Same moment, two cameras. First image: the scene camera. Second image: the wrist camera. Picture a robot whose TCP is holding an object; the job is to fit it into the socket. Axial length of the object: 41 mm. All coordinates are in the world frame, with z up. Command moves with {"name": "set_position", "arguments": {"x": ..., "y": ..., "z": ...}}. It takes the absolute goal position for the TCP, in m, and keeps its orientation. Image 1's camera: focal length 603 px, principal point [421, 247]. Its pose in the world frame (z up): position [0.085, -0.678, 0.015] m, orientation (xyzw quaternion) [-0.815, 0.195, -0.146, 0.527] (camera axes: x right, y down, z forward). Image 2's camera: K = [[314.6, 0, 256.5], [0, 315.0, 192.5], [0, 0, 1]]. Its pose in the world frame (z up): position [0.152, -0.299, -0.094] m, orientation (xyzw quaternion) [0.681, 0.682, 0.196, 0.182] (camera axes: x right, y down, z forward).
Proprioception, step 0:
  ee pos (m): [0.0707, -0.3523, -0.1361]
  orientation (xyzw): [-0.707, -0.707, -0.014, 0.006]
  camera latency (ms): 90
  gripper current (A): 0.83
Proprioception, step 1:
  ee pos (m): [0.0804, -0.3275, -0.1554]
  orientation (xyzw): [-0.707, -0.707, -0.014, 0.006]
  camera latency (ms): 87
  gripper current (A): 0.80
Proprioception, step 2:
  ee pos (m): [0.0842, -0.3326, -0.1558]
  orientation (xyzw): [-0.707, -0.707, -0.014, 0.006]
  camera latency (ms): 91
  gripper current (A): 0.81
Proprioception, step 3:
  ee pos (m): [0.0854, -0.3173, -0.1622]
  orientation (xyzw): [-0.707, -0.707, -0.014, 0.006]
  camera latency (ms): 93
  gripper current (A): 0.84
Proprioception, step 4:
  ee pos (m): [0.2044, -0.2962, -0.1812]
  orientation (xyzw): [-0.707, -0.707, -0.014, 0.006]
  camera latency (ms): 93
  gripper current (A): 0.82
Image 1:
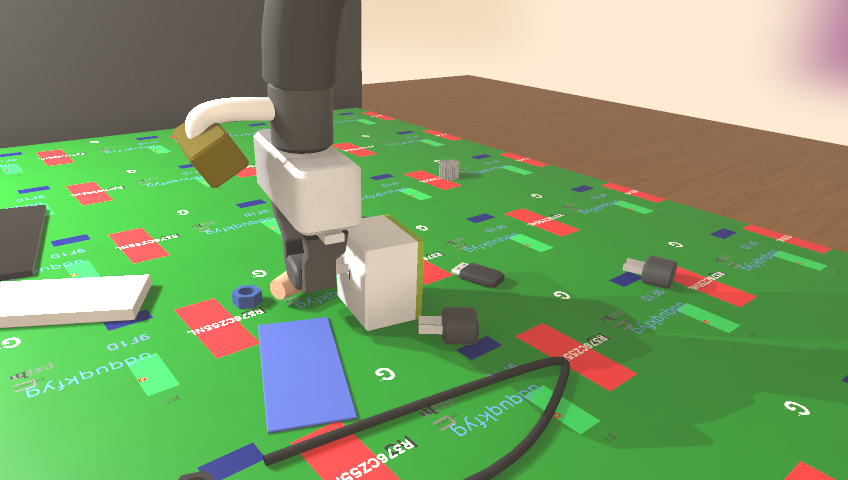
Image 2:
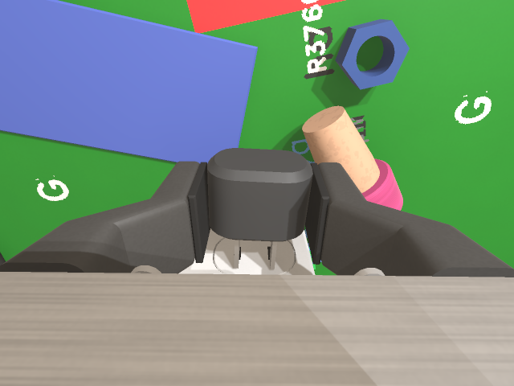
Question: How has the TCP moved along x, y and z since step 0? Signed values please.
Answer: [0.1337, 0.0561, -0.0451]

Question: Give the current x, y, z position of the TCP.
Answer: [0.2044, -0.2962, -0.1812]
